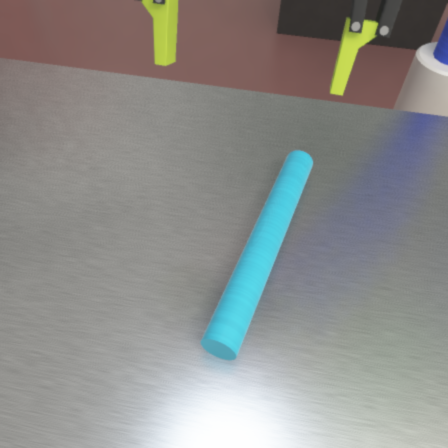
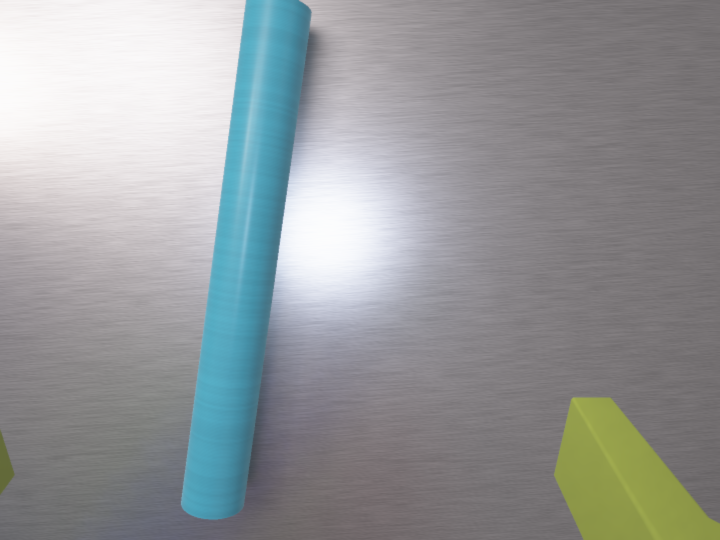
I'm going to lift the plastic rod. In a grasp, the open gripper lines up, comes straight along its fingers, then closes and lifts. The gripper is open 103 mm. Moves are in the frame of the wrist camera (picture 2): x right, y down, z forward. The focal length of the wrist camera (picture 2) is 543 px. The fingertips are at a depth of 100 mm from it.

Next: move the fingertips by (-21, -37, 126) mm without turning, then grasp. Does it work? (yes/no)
yes
